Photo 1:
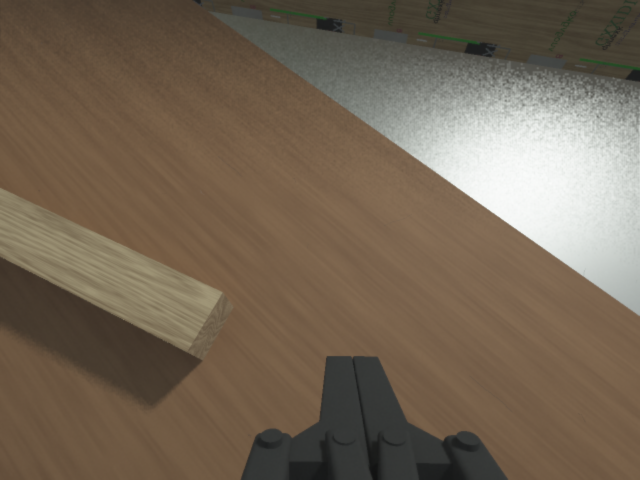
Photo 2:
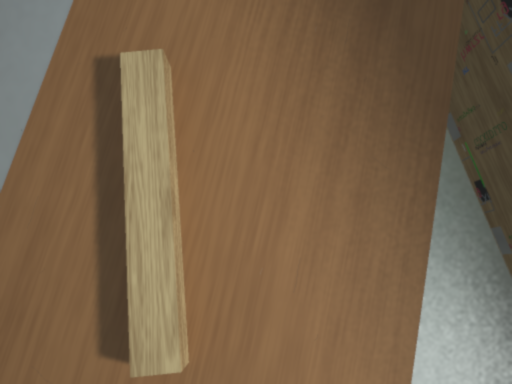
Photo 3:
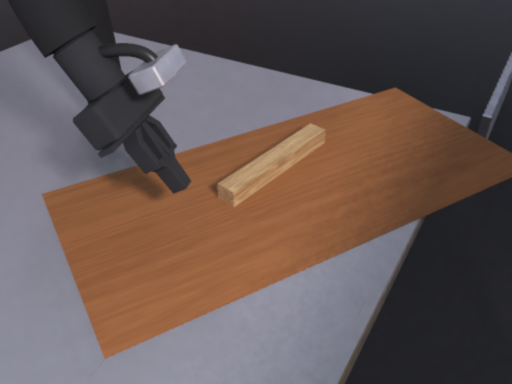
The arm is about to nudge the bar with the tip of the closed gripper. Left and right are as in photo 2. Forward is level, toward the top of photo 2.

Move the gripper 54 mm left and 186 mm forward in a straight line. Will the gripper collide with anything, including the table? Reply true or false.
false
